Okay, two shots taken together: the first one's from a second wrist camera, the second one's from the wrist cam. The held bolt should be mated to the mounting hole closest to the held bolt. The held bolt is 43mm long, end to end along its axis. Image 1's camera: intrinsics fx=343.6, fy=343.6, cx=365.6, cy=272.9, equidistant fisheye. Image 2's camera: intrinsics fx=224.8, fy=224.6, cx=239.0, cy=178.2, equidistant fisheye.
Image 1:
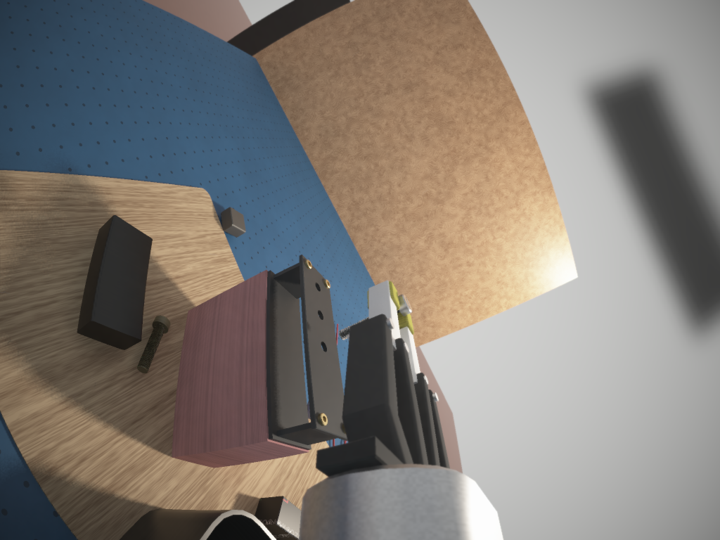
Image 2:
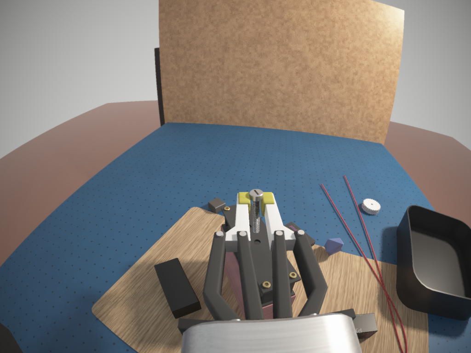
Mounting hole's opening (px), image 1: (324, 346)
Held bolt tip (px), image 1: (341, 335)
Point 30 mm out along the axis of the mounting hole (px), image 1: (370, 328)
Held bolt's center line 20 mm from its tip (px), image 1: (371, 320)
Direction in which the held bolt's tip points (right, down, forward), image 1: [-0.86, 0.46, 0.21]
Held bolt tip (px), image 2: (256, 231)
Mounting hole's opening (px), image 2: (257, 241)
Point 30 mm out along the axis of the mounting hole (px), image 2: (259, 218)
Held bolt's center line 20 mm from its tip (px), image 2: (256, 214)
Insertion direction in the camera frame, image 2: [-0.02, 0.85, 0.52]
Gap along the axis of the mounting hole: 12.2 mm
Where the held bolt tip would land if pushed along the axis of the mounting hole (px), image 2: (255, 240)
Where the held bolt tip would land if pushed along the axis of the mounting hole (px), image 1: (323, 342)
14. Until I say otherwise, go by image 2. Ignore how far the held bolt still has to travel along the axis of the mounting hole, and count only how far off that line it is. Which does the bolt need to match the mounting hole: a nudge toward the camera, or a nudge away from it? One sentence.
It needs a nudge toward the camera.
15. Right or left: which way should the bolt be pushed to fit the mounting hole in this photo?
It should be pushed to the right.
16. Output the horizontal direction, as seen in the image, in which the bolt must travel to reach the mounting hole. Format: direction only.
right
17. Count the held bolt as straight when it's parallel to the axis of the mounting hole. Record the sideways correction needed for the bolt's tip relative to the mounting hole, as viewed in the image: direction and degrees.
Left, 3°
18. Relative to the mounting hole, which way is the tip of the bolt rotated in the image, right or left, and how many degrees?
Right, 3 degrees
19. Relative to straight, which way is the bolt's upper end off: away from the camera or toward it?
Its upper end is off away from the camera.
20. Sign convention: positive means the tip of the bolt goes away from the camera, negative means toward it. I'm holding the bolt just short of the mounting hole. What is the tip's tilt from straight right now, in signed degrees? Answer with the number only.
-2
